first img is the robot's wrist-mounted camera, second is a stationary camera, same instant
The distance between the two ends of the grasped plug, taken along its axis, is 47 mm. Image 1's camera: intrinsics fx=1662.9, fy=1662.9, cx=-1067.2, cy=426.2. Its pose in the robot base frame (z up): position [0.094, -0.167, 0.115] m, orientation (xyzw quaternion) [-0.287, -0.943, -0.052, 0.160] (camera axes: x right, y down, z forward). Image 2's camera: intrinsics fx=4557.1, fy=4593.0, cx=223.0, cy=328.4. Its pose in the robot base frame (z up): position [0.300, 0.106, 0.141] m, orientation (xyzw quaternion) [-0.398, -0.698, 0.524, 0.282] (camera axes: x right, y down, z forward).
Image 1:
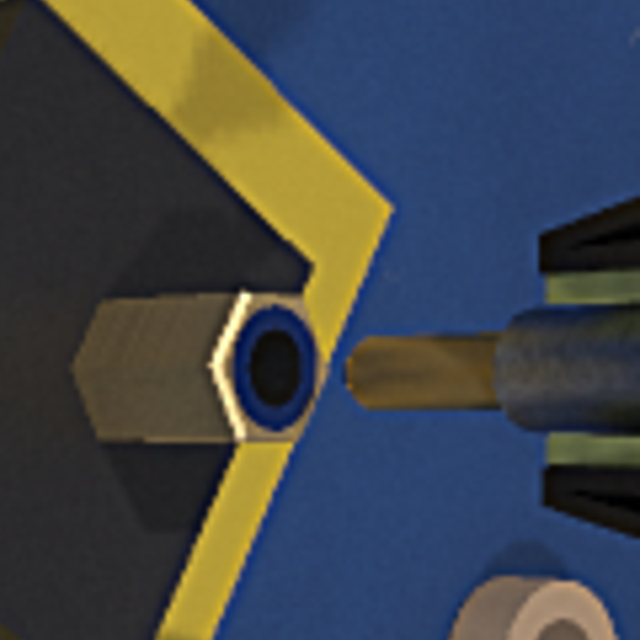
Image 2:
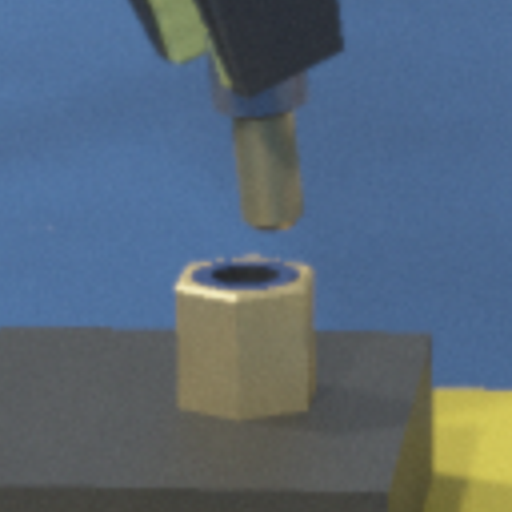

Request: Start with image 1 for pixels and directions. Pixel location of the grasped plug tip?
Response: x=363, y=373
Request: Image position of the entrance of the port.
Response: x=275, y=368
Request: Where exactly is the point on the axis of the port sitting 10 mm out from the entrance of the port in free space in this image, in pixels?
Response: x=431, y=364
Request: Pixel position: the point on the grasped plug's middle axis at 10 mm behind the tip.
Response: x=522, y=370
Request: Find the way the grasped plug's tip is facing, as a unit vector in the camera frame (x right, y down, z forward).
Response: [-0.24, -0.01, 0.97]
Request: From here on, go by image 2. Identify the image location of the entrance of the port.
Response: x=245, y=275
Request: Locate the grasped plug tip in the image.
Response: x=274, y=224
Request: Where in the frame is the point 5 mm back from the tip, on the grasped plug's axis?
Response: x=268, y=169
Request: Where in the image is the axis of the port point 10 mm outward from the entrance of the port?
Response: x=242, y=162
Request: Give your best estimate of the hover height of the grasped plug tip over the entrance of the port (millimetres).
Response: 4.3 mm
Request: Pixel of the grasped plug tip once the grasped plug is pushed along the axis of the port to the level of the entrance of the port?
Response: x=275, y=272
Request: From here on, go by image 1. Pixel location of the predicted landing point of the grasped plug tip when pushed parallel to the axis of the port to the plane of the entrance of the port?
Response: x=298, y=375
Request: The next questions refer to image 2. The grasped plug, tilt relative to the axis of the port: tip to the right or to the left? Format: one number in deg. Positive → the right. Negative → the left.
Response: +4.7
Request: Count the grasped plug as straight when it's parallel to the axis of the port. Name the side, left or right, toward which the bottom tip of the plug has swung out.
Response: right
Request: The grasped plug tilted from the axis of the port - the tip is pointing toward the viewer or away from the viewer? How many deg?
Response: away, 2.3 degrees
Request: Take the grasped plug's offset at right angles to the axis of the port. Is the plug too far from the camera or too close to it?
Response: Too far from the camera, by 0.7 mm.
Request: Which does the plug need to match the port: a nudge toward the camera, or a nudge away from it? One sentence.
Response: It needs a nudge toward the camera.
